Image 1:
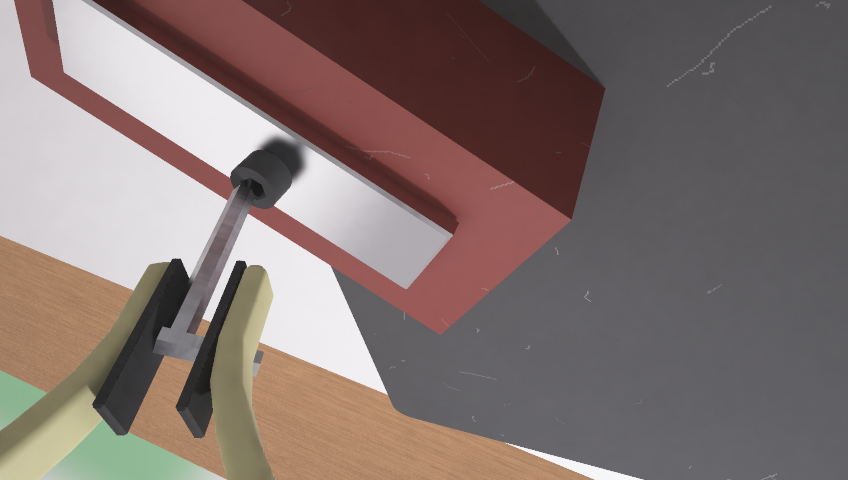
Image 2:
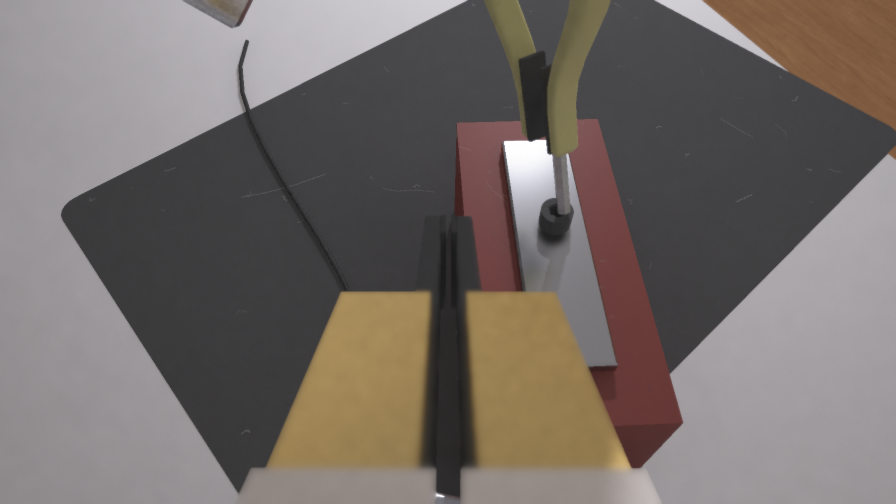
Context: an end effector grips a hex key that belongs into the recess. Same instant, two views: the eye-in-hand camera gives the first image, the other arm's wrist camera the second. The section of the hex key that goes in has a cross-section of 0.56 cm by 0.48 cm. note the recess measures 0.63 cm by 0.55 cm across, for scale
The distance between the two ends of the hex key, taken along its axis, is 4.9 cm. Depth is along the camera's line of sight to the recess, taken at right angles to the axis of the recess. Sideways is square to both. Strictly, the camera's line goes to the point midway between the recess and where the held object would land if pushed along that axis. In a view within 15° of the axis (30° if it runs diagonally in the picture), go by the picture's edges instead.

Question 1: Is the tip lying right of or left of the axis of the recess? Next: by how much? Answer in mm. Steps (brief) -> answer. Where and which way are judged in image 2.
Tip at (563, 211), recess at (557, 210)
Gap along the axis ≈ 0.9 mm
Pushed straight in, it lands at (563, 213)
Its miss has a component of 6.6 px right
Scale that way ≈ 2.53 px/mm
Offset = 6.6 / 2.53 = 2.6 mm
Final answer: Right, 2.6 mm
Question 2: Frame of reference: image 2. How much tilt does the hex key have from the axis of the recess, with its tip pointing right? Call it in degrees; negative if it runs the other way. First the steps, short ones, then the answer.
Tip at (563, 211)
20 mm back along its center line: (560, 168)
If it were straight, that would be at (572, 177)
The difference has a component of 14.3 px left
At about 2.71 px/mm, that's 14.3 / 2.71 = 5.3 mm
Its rear end leans asin(5.3 / 20) = 15° that way, so its tip points right
Final answer: 15
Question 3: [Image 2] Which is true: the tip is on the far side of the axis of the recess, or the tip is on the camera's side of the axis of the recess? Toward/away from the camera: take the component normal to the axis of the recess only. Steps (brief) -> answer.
Image 2: tip at (563, 211), recess at (557, 210)
Image 1: tip at (244, 192), recess at (252, 188)
Let g be the gap along the axis, d the offset away from image 2's camera, and s the offset to the right in image 2
s ≈ 2.6 mm
In image 2 it looks 0.1 mm out along the axis: 0.65 g + 0.76 d - 0.01 s = 0.1
In image 1 it looks -0.7 mm across the axis (right is positive): 1.0 d - 0.04 s = -0.7
Solving: g = 0.9 mm, d = -0.6 mm
Final answer: Camera's side
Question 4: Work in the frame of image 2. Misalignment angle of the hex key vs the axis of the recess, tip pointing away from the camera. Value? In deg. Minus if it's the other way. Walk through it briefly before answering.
If it were straight, the hex key would be seen about 41° from end-on
It's seen about 55° from end-on
Its rear end leans 55 - 41 = 14° away from the camera, so its tip points towards the camera
Final answer: -14
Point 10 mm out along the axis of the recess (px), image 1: (228, 213)
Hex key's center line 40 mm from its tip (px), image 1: (186, 318)
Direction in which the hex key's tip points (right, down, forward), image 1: [0.02, -0.67, 0.74]
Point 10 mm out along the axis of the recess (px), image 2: (561, 193)
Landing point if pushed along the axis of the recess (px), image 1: (246, 190)
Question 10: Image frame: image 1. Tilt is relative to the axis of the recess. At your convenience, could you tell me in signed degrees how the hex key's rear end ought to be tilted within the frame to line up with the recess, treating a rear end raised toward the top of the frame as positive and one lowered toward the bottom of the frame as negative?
+13°
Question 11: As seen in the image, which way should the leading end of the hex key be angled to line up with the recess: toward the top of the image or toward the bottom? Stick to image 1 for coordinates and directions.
bottom
